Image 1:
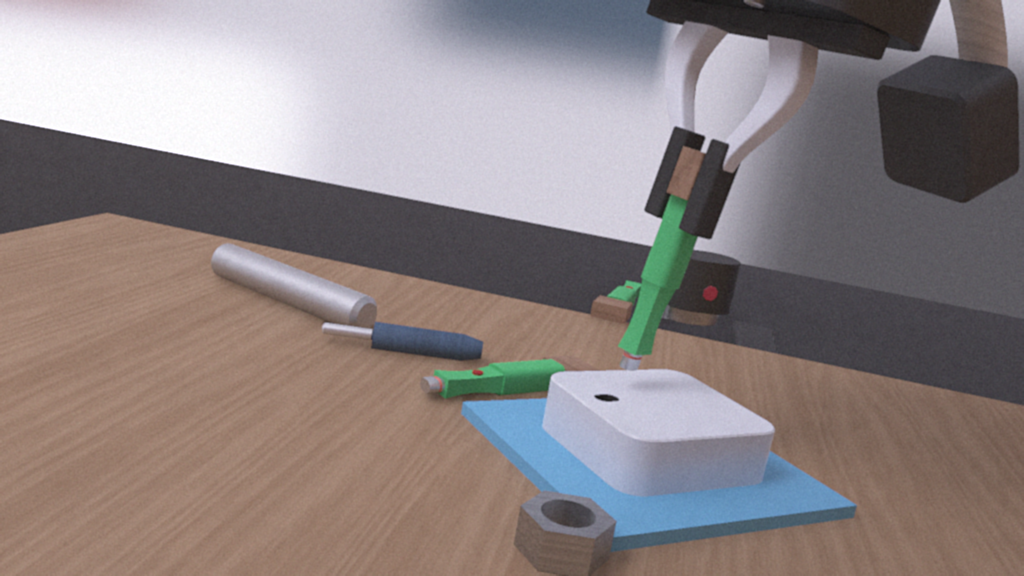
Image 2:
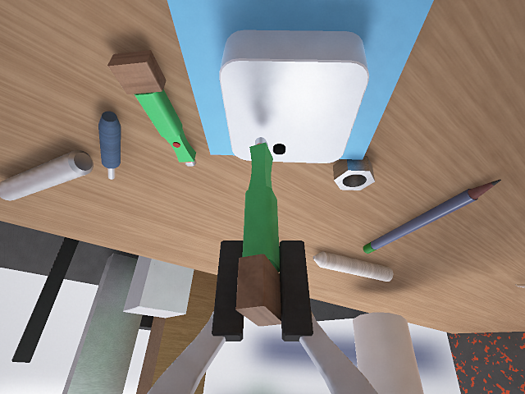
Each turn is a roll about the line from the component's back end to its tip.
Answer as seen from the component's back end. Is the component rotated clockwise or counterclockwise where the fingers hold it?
Counterclockwise

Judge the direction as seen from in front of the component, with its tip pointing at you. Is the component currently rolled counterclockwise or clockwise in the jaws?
Clockwise

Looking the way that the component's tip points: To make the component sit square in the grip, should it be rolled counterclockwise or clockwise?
Clockwise

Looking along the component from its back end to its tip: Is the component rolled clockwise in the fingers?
No
